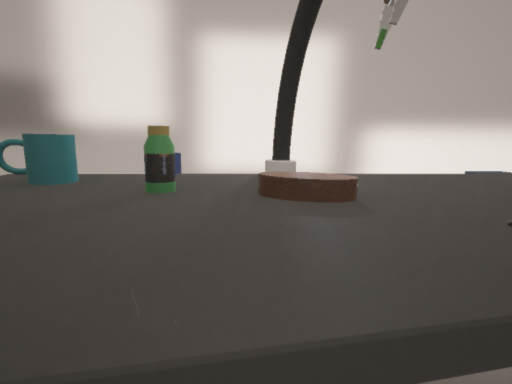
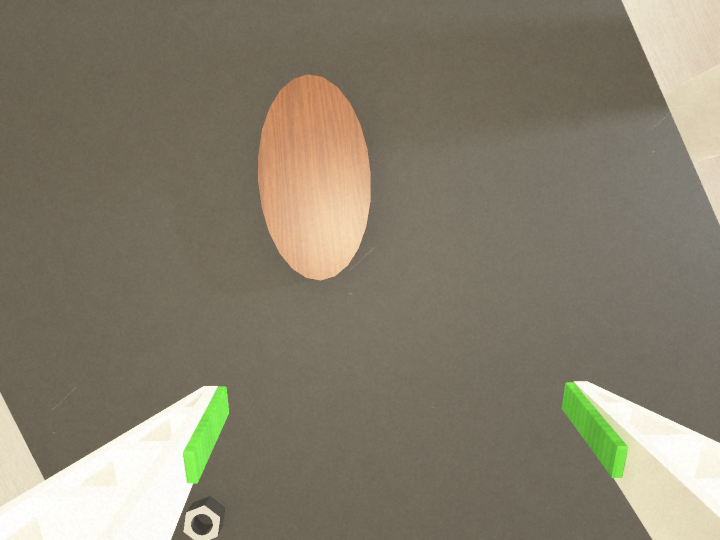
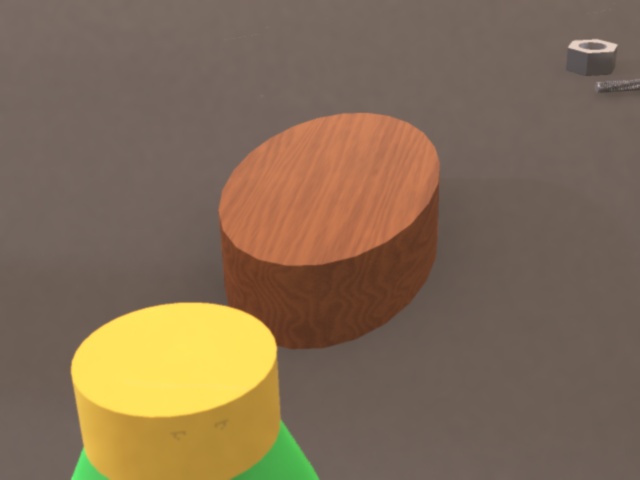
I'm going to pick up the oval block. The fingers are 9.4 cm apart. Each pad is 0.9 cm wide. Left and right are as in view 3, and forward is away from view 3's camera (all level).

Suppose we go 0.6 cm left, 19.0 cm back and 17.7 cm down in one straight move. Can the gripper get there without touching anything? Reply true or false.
true
